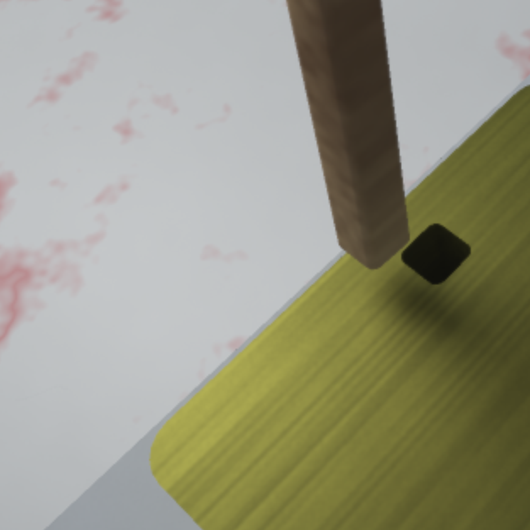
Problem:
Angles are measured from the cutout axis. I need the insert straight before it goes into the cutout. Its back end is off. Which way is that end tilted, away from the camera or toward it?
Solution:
Away from the camera.
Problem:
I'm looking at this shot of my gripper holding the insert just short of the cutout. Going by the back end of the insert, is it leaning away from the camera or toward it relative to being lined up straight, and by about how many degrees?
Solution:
Away from the camera, 4°
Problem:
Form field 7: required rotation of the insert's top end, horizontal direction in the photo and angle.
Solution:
Left, 5°
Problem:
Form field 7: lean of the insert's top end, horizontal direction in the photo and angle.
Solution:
Right, 5°
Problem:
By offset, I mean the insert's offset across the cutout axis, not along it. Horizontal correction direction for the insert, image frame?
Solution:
right
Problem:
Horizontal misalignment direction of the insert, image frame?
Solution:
left
